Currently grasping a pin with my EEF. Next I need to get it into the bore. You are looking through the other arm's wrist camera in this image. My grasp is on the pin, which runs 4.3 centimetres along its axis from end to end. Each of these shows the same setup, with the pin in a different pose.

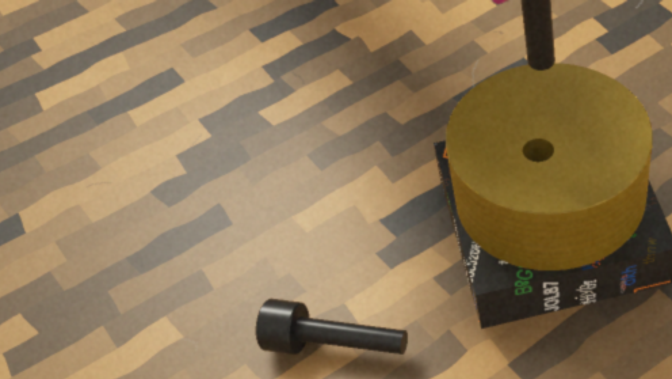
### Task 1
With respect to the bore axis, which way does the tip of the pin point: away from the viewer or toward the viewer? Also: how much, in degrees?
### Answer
Away, 3 degrees
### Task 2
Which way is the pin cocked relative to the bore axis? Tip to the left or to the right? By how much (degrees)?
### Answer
Right, 2 degrees

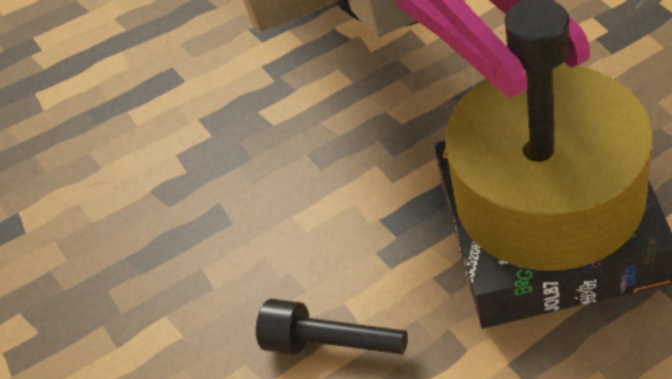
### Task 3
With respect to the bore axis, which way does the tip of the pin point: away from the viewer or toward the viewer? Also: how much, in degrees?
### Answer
0 degrees
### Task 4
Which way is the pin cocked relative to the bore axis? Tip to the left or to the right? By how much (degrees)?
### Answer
0 degrees

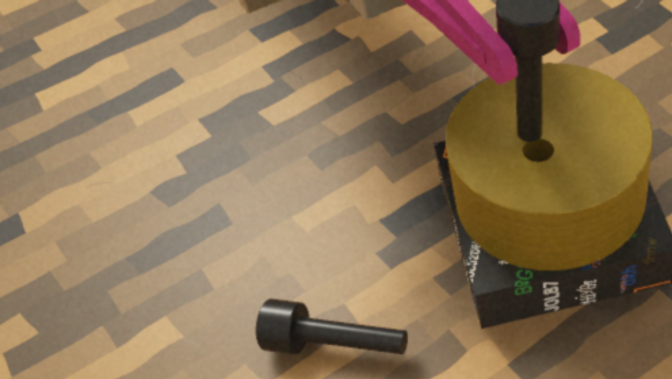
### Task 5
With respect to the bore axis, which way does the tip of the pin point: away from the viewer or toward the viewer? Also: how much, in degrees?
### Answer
Toward, 1 degree
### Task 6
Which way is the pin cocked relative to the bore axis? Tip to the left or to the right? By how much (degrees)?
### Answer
Left, 2 degrees

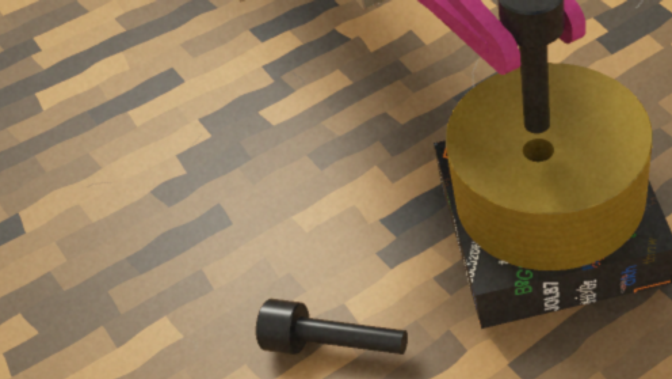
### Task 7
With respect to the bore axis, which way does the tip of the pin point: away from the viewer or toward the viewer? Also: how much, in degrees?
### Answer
0 degrees
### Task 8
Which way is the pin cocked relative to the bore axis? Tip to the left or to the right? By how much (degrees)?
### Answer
0 degrees

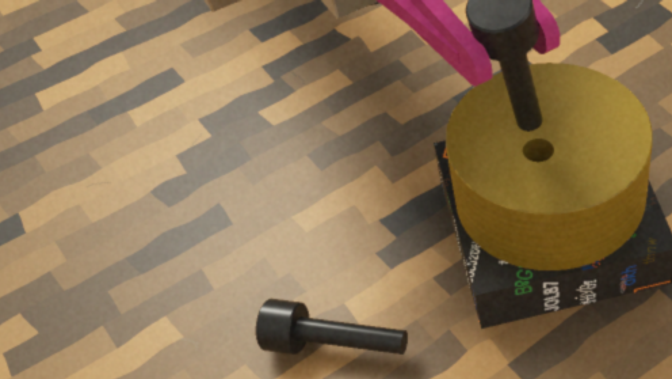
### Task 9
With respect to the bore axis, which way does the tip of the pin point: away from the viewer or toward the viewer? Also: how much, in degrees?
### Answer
Away, 7 degrees
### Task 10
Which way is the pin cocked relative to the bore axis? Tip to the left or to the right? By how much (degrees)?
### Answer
Right, 8 degrees

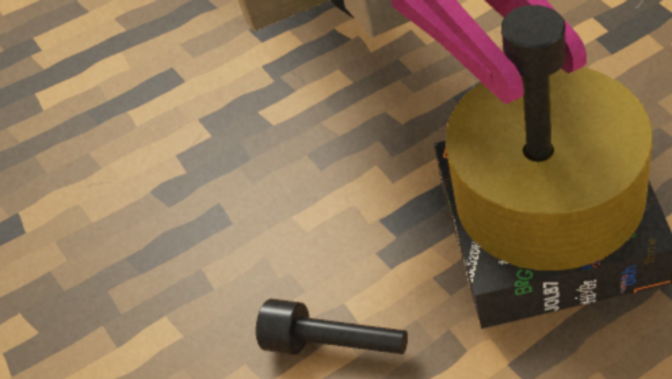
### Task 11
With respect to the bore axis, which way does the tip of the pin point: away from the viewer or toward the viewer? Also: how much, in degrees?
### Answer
0 degrees
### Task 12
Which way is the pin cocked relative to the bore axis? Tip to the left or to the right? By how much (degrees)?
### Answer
0 degrees

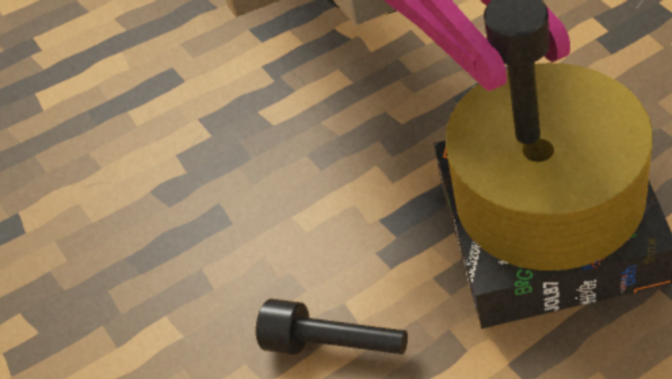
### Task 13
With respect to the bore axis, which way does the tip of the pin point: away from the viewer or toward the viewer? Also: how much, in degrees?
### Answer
Away, 1 degree
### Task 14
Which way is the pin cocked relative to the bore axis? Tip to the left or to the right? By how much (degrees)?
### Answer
Right, 2 degrees
